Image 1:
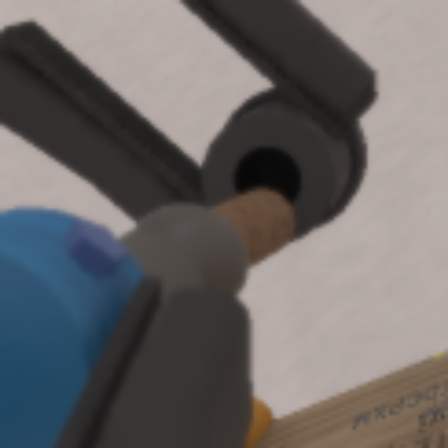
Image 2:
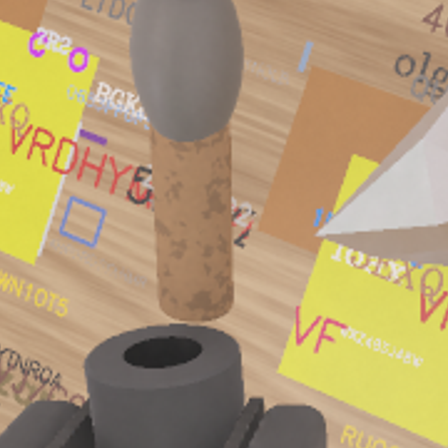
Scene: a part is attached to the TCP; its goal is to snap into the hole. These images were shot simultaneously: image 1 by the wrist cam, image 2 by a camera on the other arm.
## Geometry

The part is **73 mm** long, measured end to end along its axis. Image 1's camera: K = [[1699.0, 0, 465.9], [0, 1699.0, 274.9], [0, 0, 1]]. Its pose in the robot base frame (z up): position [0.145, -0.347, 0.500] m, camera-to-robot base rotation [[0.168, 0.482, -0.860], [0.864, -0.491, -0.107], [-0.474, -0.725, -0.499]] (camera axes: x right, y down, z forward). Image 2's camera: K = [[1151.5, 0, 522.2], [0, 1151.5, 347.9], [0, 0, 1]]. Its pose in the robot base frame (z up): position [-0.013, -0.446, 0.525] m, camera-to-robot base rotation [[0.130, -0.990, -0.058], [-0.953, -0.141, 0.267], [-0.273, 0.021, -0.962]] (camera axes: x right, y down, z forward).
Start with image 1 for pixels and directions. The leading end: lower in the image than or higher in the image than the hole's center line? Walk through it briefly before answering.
Leading end at [263, 221], hole at [267, 180]
Gap along the axis ≈ 3.9 mm
Pushed straight in, it lands at [268, 216]
Its miss has a component of 36.4 px down in the image
Scale that way ≈ 8.95 px/mm
Offset = 36.4 / 8.95 = 4.1 mm
Answer: Lower
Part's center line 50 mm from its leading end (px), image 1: [90, 309]
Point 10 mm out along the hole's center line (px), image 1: [254, 191]
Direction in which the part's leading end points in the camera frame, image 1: [0.16, -0.17, 0.97]
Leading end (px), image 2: [196, 305]
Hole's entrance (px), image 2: [163, 352]
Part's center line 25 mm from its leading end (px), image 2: [187, 59]
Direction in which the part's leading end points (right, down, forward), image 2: [-0.11, 0.86, 0.50]
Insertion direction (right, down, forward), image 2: [-0.02, 0.91, 0.41]
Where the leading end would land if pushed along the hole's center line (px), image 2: [200, 341]
